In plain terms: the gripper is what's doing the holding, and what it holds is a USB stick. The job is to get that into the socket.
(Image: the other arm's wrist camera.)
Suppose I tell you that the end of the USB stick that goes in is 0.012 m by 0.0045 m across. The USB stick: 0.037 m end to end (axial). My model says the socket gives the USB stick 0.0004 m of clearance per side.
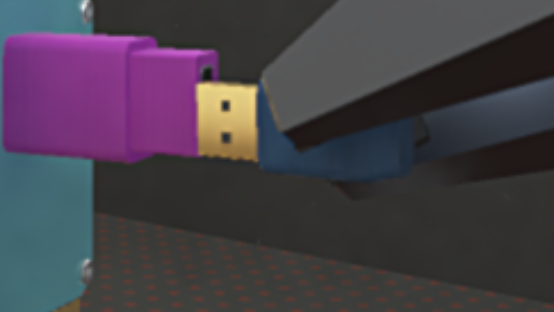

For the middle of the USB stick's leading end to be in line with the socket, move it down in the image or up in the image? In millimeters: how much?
up, 3 mm

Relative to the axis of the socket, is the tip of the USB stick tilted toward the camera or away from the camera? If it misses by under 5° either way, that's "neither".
away

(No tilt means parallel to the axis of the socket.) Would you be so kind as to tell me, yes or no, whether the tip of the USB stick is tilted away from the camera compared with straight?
Yes

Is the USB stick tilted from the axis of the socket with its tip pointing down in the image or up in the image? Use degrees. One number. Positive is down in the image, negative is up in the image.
-0.8

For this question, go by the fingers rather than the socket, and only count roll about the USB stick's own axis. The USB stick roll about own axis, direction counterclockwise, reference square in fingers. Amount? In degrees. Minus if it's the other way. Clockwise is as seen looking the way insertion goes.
30.1

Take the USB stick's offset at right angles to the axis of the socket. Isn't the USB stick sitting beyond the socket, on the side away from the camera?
No

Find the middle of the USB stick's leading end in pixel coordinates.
[203, 117]

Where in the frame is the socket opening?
[207, 103]

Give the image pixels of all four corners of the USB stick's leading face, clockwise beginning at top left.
[196, 84], [209, 81], [210, 151], [197, 154]

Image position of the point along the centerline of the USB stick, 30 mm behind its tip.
[365, 131]

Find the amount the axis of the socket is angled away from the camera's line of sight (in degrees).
68.4°

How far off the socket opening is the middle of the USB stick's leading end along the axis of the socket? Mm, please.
4 mm

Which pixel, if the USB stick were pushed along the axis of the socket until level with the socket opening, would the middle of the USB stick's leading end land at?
[181, 116]

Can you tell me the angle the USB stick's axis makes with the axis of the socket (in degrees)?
7.8°
